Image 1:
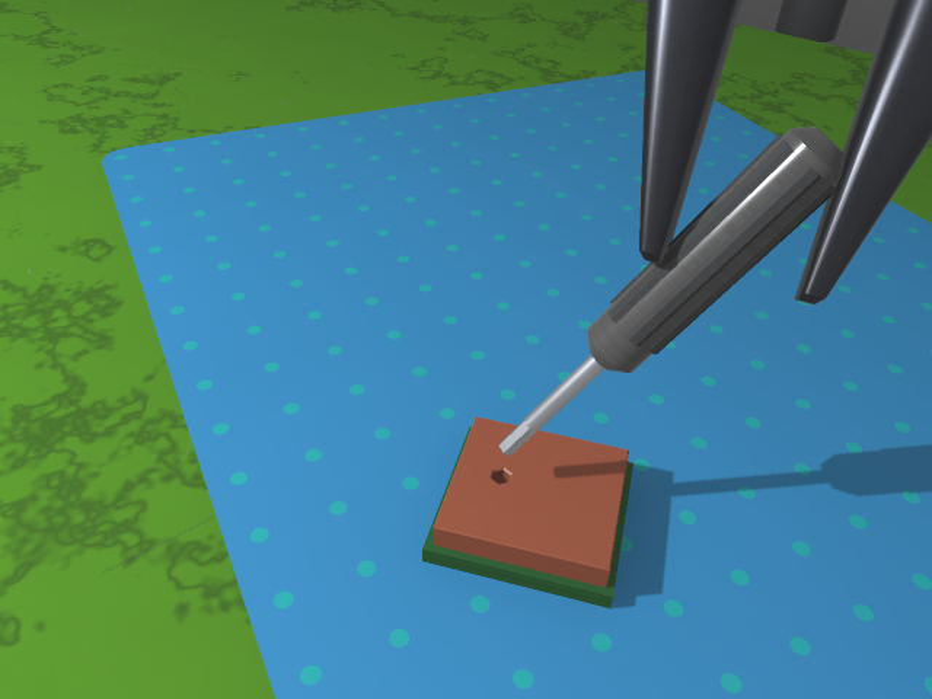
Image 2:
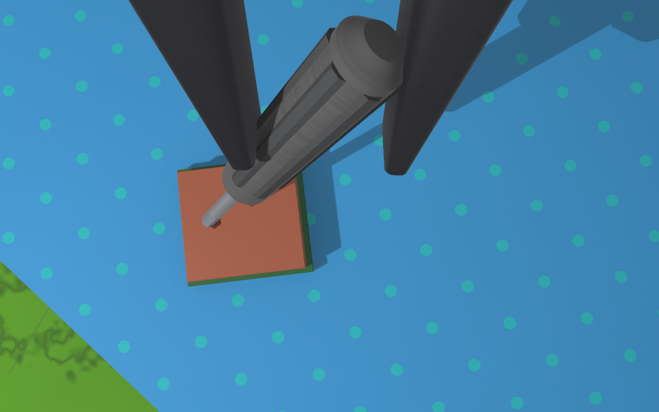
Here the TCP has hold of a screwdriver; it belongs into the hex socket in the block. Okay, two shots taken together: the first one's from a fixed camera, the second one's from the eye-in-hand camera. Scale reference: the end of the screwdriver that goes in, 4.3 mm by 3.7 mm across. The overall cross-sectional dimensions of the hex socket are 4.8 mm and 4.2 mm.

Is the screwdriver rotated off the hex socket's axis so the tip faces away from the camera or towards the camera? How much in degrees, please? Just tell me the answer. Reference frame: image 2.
away, 29°

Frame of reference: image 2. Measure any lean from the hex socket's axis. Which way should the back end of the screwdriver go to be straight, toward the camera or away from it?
Away from the camera, by 29°.

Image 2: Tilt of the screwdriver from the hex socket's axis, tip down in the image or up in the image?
down

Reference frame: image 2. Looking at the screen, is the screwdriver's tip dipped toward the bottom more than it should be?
Yes

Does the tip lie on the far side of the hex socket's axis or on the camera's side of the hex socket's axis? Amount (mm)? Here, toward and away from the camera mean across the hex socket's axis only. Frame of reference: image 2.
camera's side, 0.6 mm

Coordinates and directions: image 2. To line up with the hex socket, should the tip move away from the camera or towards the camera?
away

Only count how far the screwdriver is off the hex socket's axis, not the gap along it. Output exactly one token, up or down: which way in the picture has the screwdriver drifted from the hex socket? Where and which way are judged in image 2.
down

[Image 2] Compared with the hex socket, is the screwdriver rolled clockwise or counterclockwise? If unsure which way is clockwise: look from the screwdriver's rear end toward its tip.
clockwise

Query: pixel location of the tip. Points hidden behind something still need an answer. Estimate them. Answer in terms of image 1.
[505, 449]

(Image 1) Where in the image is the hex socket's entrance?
[501, 475]

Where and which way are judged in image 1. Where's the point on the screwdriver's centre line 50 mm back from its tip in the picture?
[653, 309]

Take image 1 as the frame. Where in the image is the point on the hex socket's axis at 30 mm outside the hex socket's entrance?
[510, 385]

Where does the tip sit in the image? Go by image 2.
[207, 221]

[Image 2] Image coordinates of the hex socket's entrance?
[214, 220]

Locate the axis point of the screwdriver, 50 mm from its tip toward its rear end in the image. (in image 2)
[267, 160]

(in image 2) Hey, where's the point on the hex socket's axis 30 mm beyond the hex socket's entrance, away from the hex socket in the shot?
[186, 215]

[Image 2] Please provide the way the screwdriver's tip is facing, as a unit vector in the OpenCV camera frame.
[-0.50, 0.31, 0.81]

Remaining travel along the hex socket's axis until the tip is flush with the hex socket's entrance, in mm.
10.3 mm

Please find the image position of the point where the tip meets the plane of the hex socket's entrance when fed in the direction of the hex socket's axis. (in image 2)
[215, 222]

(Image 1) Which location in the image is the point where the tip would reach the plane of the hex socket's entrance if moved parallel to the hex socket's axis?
[502, 478]
